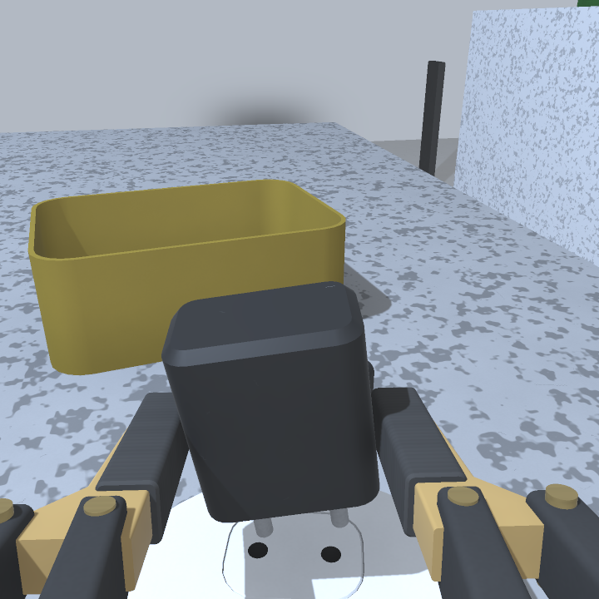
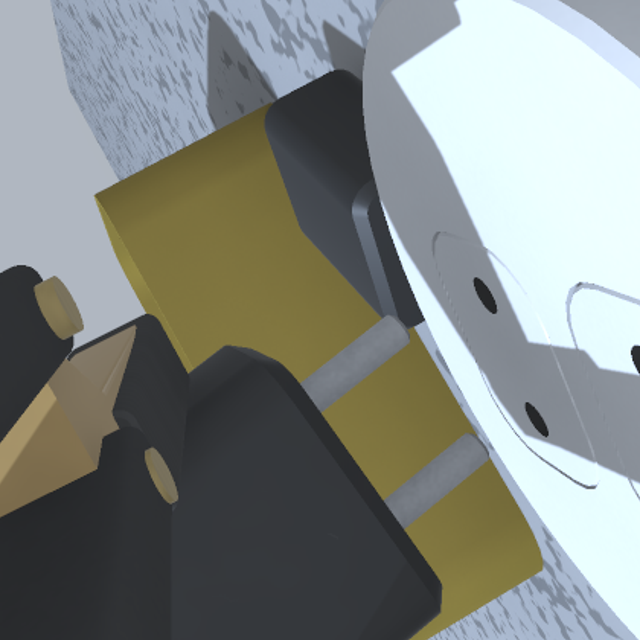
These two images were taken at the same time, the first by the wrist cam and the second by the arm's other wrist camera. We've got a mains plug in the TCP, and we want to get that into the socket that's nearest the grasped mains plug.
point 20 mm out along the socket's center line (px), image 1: (294, 492)
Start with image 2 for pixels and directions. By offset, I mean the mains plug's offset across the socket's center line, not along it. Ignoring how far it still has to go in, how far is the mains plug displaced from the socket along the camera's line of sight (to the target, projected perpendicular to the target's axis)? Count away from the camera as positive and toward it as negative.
-2.1 mm
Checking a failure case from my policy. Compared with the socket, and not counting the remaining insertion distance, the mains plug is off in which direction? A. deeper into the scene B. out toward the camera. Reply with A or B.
B
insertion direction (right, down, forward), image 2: [0.87, -0.48, 0.12]
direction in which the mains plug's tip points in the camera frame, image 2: [0.78, -0.60, 0.15]
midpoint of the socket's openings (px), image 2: (511, 359)
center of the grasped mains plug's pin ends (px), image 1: (302, 526)
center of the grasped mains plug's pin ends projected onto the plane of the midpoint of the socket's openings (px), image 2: (510, 347)
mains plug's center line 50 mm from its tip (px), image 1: (270, 364)
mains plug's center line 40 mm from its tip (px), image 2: (189, 589)
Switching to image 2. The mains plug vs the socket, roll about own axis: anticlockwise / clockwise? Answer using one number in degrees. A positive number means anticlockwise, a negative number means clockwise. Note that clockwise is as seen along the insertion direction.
6
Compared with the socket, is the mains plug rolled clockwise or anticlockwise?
anticlockwise
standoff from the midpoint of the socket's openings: 10.3 mm
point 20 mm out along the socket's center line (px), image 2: (378, 435)
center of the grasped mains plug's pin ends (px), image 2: (441, 386)
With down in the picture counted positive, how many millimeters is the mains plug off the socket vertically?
-1.4 mm
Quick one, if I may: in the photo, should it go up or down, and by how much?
Down, 1.4 mm
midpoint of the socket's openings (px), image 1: (294, 552)
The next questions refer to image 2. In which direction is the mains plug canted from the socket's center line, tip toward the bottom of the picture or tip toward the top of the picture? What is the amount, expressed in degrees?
up, 9°
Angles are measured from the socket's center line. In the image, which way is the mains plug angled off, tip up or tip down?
Tip up
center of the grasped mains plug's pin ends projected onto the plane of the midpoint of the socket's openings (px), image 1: (302, 556)
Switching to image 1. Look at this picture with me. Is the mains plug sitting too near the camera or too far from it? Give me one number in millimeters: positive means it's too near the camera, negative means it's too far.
+1.4 mm
